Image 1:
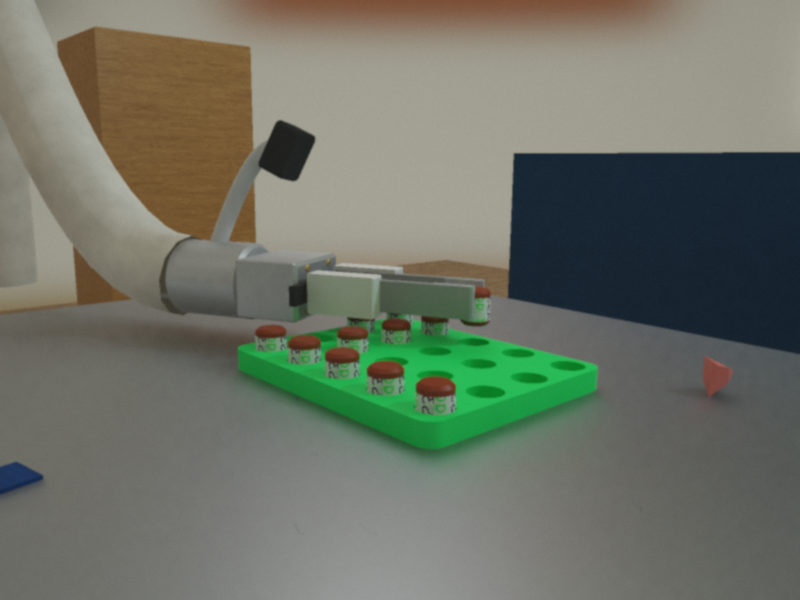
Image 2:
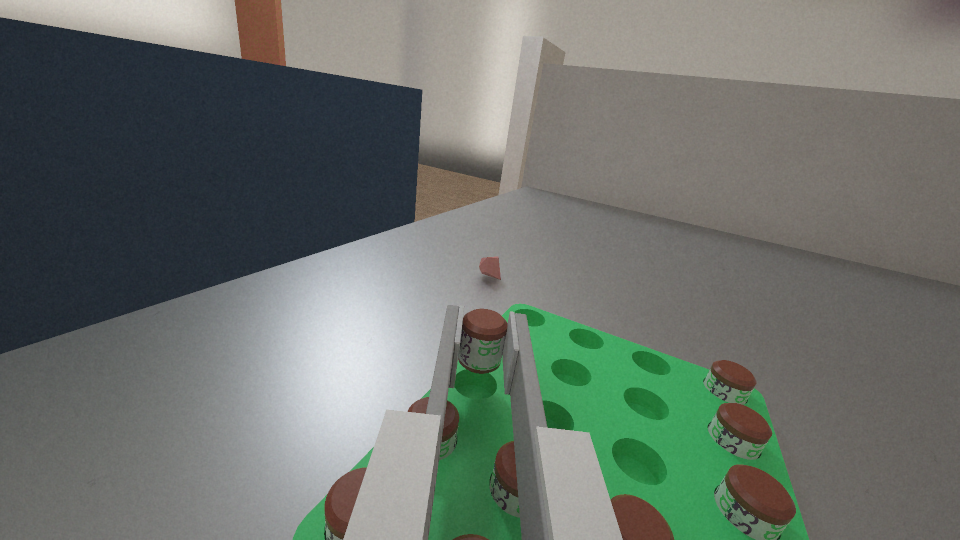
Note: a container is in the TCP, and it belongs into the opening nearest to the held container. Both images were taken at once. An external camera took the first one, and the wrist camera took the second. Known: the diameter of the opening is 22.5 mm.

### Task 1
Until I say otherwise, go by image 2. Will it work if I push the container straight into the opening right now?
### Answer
Yes. It's lined up and straight, so guide it straight in.
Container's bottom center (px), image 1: (474, 323)
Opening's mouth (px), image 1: (474, 341)
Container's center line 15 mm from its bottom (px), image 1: (475, 303)
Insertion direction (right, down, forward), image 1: [-0.01, 0.98, 0.19]
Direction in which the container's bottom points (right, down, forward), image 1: [-0.01, 0.98, 0.19]
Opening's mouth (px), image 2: (475, 383)
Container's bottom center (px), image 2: (478, 362)
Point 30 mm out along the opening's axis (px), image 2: (483, 334)
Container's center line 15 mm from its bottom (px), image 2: (482, 336)
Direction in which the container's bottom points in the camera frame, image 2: [-0.13, 0.90, 0.41]
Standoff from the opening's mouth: 13 mm
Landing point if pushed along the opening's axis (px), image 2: (475, 383)
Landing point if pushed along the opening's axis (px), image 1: (474, 341)
